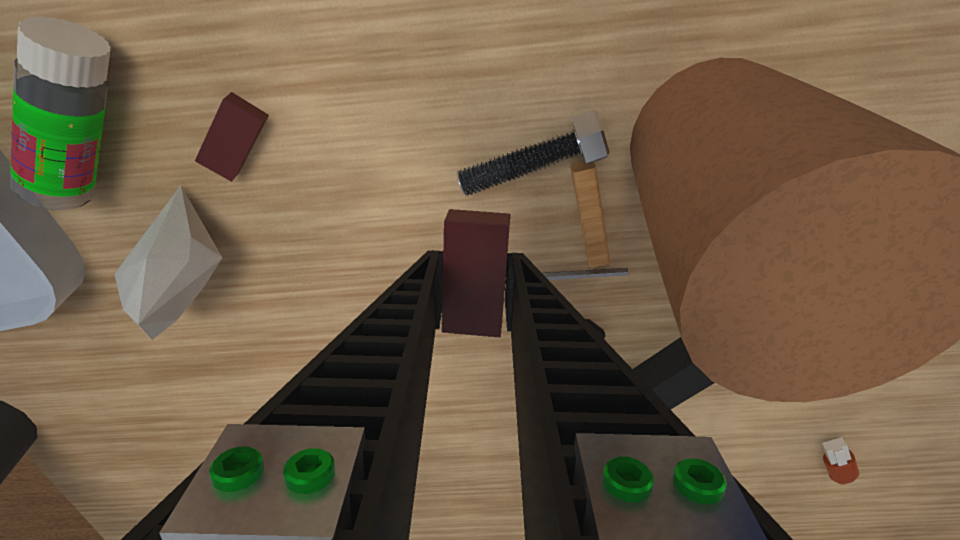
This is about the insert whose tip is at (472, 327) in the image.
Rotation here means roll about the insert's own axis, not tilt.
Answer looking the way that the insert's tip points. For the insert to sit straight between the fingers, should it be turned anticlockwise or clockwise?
Anticlockwise
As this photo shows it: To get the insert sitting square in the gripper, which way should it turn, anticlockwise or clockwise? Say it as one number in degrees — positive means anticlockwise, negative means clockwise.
5
